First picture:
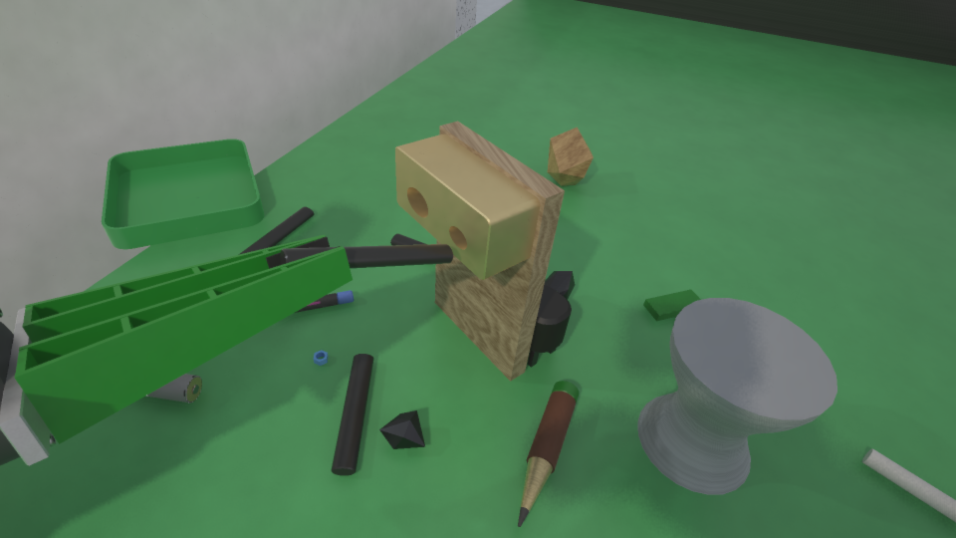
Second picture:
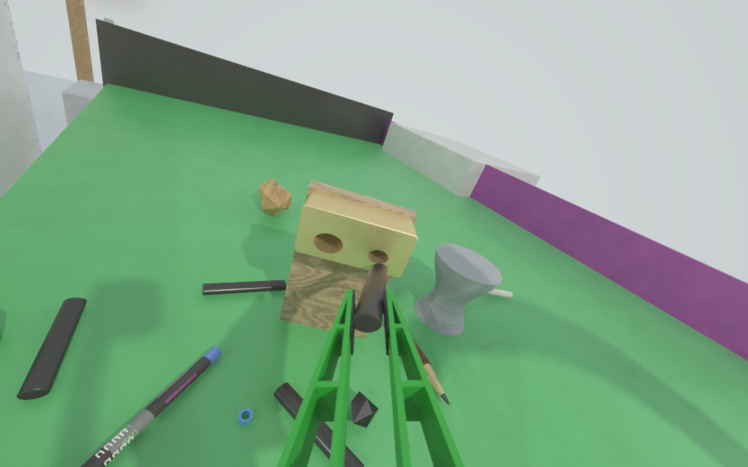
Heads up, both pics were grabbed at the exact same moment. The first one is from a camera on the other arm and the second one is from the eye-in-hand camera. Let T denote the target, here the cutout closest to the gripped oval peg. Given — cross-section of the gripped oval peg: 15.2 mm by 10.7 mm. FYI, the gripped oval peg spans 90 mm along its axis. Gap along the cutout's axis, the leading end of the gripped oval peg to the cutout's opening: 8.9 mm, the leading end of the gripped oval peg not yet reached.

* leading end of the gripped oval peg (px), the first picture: (447, 253)
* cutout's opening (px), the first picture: (457, 237)
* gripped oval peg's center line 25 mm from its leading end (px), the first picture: (407, 255)
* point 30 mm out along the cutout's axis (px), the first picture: (413, 255)
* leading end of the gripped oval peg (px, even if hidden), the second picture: (379, 269)
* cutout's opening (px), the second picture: (378, 256)
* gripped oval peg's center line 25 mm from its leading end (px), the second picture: (376, 279)
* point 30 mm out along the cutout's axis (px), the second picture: (379, 278)
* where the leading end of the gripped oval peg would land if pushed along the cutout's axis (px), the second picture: (378, 263)
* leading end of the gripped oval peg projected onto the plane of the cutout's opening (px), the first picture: (460, 248)
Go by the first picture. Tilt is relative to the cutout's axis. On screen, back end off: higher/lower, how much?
Higher, 17.9°
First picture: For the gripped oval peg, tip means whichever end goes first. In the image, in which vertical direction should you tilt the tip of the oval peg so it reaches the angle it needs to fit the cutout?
Up
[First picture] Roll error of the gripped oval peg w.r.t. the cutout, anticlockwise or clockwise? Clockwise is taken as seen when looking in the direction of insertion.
anticlockwise
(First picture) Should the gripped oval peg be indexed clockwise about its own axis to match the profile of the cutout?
yes
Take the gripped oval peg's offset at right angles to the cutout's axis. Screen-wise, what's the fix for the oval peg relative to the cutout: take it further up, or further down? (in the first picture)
Take it further up on the screen.
